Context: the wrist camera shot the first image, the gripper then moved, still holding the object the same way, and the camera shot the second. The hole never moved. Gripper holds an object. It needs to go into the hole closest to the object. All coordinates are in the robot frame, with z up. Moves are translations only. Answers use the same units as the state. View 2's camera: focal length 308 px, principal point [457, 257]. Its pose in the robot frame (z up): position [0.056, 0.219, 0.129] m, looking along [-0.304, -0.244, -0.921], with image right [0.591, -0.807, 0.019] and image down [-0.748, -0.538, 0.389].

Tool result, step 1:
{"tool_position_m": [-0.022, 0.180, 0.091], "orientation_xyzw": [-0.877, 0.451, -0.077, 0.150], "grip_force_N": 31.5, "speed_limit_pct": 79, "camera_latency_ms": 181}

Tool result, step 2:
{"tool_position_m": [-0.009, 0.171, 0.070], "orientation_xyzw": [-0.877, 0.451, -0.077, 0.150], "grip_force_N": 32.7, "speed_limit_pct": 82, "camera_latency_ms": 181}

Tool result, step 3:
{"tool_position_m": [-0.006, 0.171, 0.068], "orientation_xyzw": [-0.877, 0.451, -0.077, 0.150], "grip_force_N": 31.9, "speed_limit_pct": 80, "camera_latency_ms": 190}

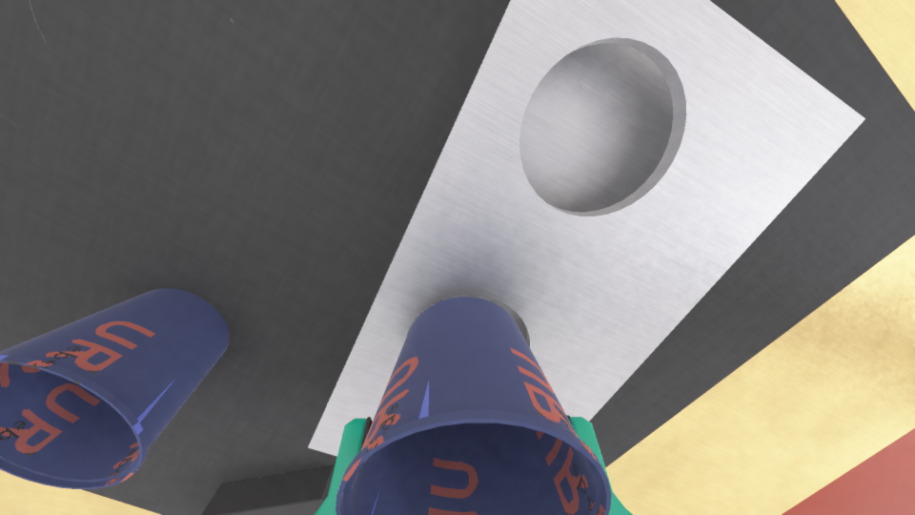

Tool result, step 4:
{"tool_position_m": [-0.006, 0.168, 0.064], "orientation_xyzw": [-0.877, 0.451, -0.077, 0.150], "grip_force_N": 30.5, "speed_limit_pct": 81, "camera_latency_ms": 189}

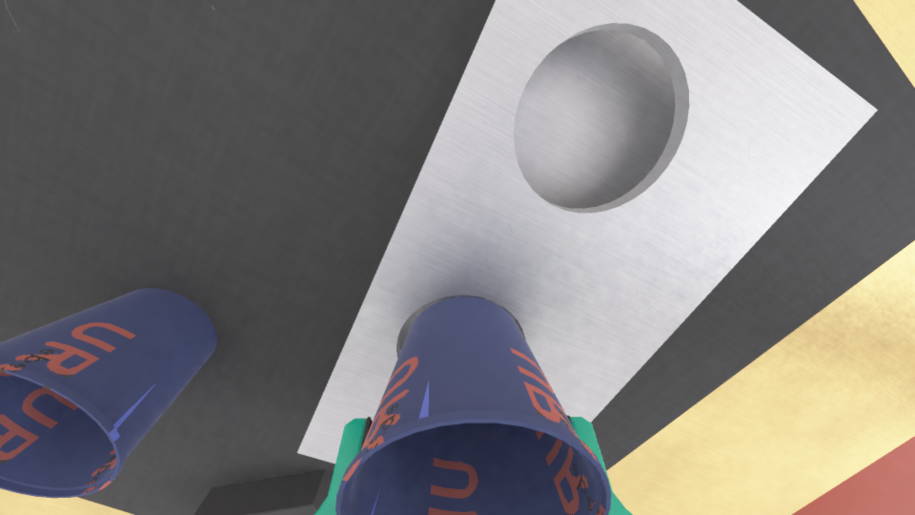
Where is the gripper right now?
[-0.006, 0.168, 0.064]
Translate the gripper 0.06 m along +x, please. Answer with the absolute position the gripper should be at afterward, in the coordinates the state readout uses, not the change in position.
[0.054, 0.168, 0.064]
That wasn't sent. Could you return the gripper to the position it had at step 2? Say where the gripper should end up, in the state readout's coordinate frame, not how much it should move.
[-0.009, 0.171, 0.070]
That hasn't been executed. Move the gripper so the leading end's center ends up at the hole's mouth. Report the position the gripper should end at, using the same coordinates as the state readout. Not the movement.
[-0.009, 0.167, 0.064]
